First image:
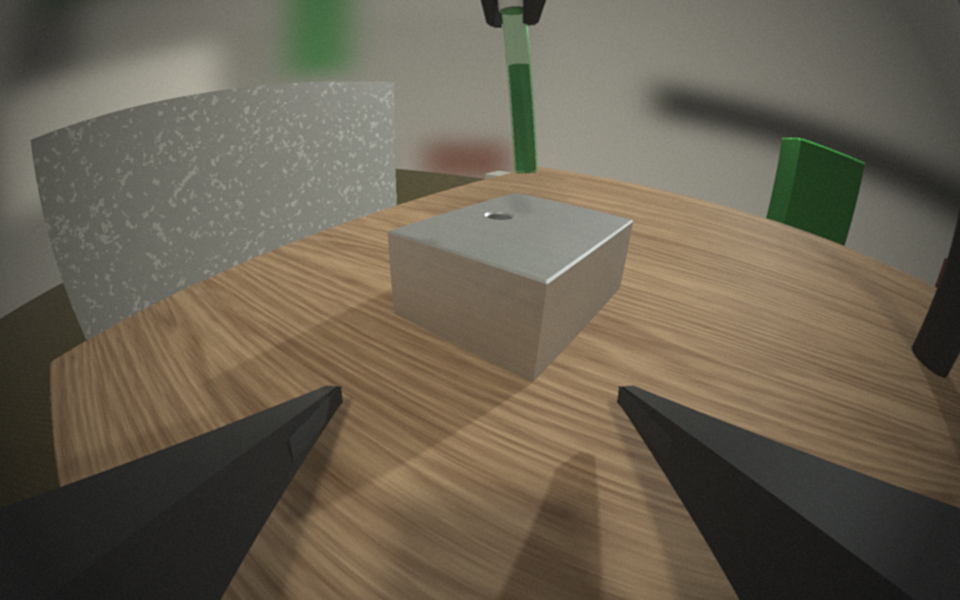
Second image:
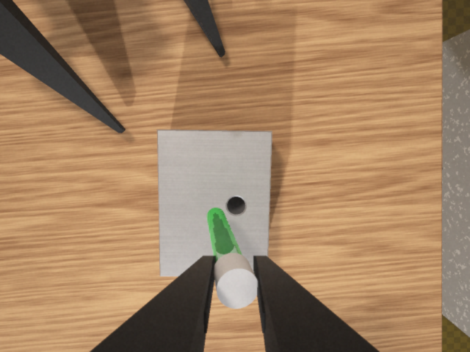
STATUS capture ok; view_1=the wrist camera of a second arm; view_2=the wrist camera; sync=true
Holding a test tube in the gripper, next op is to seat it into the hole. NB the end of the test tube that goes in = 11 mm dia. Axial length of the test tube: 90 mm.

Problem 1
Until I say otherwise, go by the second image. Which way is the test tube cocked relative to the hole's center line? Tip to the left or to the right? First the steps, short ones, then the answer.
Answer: Tip at (215, 216)
50 mm back along its center line: (224, 244)
If it were straight, that would be at (208, 244)
The difference has a component of 15.7 px to the right
At about 2.28 px/mm, that's 15.7 / 2.28 = 6.9 mm
Its back end leans asin(6.9 / 50) = 8° that way, so its tip points to the left
Answer: left
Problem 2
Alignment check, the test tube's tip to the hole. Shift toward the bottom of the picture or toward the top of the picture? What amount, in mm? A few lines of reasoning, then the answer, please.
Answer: Tip at (215, 216), hole at (236, 205)
Gap along the axis ≈ 23.0 mm
Pushed straight in, it lands at (217, 207)
Its miss has a component of 1.7 px toward the bottom of the picture
Scale that way ≈ 1.44 px/mm
Offset = 1.7 / 1.44 = 1.2 mm
Answer: 1.2 mm up
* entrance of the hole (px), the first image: (499, 215)
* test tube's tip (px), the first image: (526, 172)
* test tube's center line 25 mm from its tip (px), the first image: (522, 118)
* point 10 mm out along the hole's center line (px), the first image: (500, 195)
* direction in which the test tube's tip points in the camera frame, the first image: [0.08, 0.91, 0.41]
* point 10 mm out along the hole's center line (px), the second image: (236, 209)
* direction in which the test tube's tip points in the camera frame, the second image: [-0.14, -0.14, 0.98]
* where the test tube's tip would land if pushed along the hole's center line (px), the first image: (522, 220)
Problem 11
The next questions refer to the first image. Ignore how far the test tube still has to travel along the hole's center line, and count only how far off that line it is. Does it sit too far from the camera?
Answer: No.
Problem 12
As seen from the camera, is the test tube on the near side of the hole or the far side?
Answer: near
